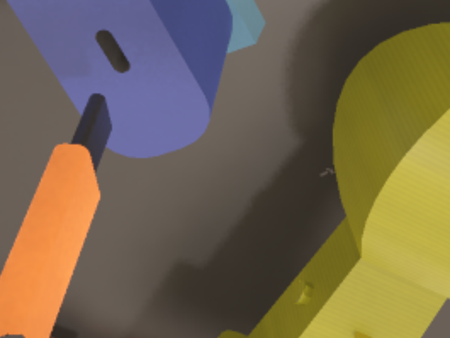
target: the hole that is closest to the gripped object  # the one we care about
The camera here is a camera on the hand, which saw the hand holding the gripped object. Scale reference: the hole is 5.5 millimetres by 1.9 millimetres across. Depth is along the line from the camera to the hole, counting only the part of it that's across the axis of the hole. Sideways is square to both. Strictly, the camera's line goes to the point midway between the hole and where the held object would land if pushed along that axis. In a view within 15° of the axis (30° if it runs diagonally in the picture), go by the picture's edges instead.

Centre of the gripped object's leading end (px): (101, 112)
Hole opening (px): (112, 51)
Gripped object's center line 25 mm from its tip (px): (21, 316)
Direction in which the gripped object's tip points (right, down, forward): [0.06, -0.59, 0.81]
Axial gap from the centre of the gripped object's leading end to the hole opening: 8.8 mm
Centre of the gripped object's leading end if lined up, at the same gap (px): (93, 100)
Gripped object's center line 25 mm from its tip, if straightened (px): (31, 293)
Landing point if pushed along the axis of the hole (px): (120, 62)

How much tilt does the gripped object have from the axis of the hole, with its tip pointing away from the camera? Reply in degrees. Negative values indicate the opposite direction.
-7.0

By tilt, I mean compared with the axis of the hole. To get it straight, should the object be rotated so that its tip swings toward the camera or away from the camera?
Away from the camera

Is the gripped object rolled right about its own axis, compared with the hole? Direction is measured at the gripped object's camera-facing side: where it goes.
Yes

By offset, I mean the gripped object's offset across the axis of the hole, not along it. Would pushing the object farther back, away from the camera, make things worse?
Yes

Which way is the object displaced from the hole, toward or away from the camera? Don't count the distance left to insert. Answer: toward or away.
away

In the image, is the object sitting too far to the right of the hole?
Yes

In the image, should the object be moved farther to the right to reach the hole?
No
